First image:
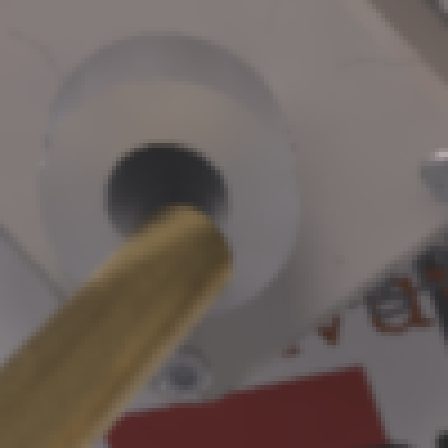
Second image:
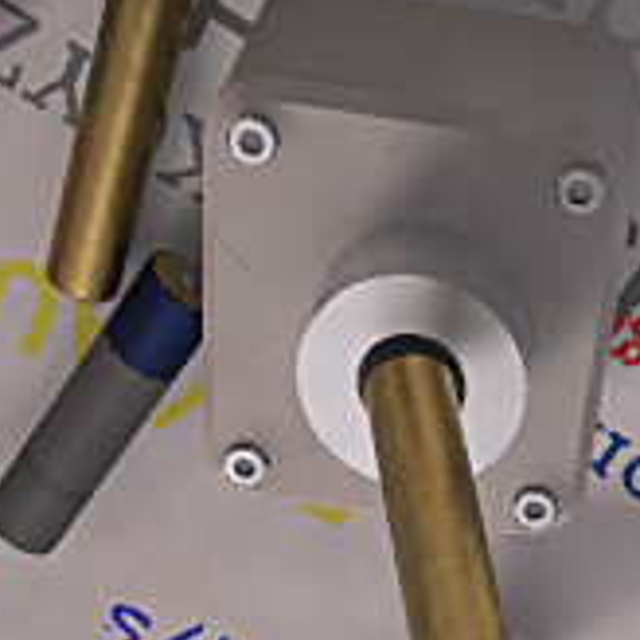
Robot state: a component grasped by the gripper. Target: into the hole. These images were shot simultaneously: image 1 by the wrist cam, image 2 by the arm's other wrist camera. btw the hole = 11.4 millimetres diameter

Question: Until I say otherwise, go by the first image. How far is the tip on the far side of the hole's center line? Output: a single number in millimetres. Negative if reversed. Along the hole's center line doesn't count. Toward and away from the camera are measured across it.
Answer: 2.2

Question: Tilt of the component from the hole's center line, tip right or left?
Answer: Right

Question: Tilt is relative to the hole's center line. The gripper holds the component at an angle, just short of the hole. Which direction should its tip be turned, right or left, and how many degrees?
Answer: Left, 22 degrees

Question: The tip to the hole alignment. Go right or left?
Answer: Left

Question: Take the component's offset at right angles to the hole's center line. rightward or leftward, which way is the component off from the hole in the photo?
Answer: rightward
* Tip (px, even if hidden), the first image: (187, 251)
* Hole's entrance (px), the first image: (166, 201)
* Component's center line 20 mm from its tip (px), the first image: (95, 352)
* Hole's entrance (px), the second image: (411, 385)
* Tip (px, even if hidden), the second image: (407, 386)
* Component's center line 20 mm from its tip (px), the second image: (438, 537)
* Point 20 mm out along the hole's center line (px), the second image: (386, 488)
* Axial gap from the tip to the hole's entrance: 5.4 mm
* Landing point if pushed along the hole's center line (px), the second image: (414, 360)
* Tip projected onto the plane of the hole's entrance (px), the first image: (187, 224)
